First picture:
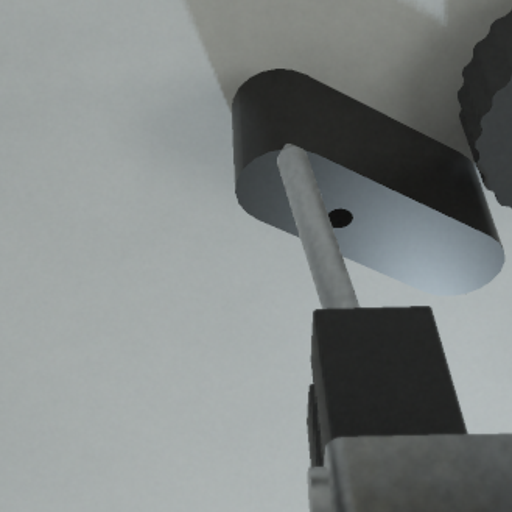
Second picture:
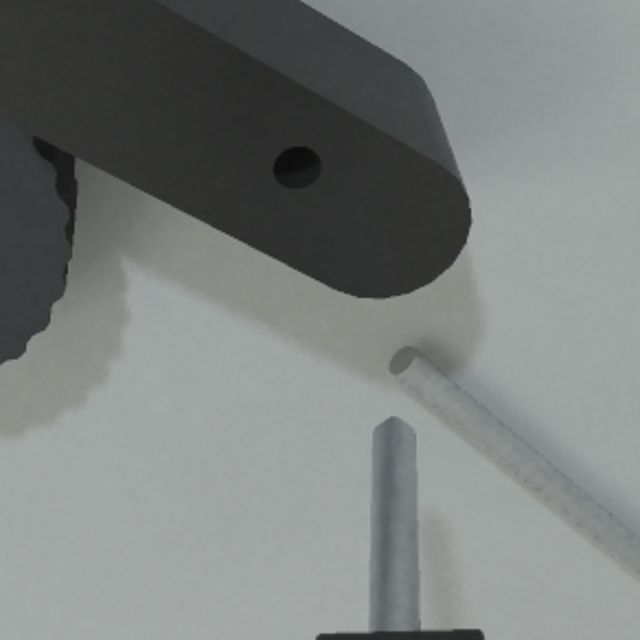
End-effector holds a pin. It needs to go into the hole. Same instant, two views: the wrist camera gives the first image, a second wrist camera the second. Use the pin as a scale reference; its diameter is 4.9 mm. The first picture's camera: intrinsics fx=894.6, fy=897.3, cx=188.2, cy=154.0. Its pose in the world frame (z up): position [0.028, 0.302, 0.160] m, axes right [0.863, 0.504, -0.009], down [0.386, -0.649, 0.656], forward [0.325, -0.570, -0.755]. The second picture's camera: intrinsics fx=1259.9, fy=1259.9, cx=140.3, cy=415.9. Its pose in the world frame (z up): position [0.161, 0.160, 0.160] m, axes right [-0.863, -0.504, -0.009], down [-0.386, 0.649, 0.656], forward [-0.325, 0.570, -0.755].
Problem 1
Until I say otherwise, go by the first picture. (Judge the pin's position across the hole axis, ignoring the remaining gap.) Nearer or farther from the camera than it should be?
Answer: nearer
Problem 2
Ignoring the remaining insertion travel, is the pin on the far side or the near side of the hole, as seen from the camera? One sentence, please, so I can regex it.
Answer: It is on the near side.
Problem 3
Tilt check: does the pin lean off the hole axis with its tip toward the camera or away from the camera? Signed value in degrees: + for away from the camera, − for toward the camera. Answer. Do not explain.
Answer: -3
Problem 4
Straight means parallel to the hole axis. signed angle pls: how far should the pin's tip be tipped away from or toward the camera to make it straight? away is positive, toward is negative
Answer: +3°
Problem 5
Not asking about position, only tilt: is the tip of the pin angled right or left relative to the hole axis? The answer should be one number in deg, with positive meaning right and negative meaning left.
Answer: -8
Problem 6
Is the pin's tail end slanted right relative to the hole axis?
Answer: Yes
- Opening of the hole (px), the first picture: [339, 218]
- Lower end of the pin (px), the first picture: [287, 146]
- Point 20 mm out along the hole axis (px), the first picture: [352, 300]
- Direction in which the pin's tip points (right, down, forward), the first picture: [-0.14, -0.67, 0.73]
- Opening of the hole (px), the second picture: [297, 167]
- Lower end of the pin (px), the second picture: [394, 420]
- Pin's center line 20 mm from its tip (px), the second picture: [394, 542]
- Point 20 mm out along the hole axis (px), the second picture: [315, 273]
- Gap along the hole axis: 10.5 mm
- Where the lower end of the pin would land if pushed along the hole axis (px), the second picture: [381, 363]
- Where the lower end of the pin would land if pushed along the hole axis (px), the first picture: [283, 106]
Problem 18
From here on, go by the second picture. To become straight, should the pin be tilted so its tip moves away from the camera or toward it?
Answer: It should be tilted so its tip moves toward the camera.
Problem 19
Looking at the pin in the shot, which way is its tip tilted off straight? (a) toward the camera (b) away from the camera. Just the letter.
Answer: b
